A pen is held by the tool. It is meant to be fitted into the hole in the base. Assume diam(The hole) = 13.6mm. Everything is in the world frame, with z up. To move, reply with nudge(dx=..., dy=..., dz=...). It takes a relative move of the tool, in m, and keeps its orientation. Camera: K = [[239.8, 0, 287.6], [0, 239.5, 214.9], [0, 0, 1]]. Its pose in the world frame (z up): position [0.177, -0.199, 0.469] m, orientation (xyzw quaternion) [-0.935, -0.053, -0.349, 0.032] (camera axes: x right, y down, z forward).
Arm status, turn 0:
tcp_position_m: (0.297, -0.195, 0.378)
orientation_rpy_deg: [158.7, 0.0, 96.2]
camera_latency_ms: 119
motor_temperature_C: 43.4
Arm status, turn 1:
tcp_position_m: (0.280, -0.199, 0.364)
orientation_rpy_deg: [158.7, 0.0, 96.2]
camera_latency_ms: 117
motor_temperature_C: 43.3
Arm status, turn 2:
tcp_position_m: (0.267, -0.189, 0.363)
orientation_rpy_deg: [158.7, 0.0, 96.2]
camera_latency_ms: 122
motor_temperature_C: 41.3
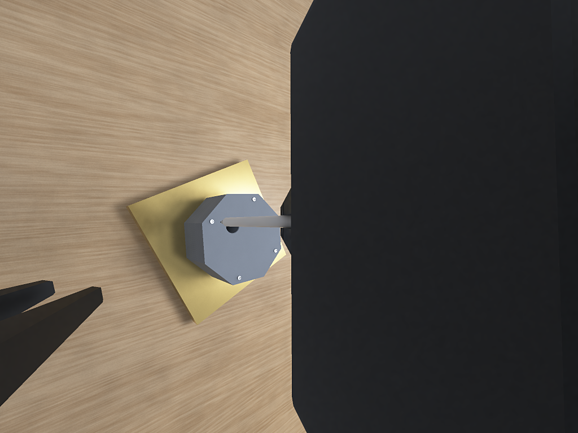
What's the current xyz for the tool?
(0.267, -0.189, 0.363)
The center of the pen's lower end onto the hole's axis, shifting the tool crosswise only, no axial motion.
nudge(dx=0.022, dy=-0.002, dz=0.000)
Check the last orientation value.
[158.7, 0.0, 96.2]
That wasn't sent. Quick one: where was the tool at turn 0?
(0.297, -0.195, 0.378)
